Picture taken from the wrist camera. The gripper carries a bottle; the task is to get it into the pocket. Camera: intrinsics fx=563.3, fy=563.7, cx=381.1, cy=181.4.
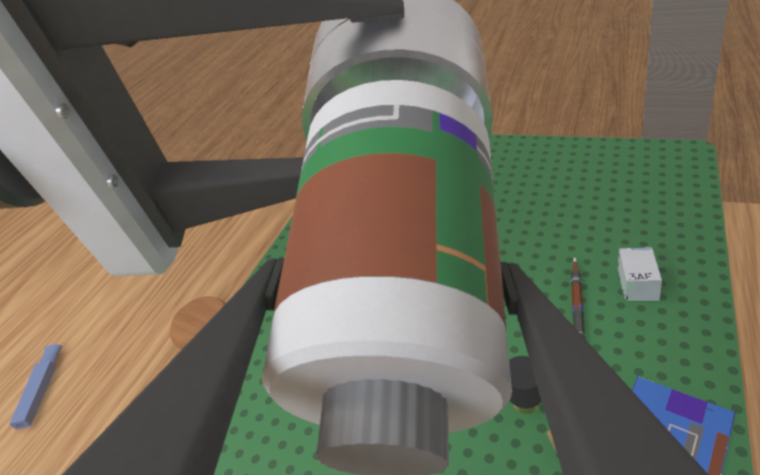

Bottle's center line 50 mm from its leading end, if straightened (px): (397, 291)
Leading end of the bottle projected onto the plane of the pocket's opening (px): (398, 118)

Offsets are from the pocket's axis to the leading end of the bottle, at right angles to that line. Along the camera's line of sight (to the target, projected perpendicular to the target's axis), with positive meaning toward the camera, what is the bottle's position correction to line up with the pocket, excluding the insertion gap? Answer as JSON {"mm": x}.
{"mm": -4}

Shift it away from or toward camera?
Away
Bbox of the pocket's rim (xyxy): [310, 57, 484, 183]
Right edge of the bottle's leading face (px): (481, 147)
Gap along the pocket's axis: 12 mm
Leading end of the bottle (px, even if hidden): (398, 145)
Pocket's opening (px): (396, 128)

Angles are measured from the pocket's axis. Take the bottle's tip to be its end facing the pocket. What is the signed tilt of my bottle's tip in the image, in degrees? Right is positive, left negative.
2°

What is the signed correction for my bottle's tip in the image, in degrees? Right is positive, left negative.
-2°
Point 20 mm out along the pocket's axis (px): (396, 174)

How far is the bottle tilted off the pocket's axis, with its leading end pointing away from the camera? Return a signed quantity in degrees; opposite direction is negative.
-1
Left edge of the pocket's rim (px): (311, 127)
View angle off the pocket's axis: 44°
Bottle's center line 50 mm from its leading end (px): (390, 293)
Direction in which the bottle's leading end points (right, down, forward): [0.06, -0.77, 0.64]
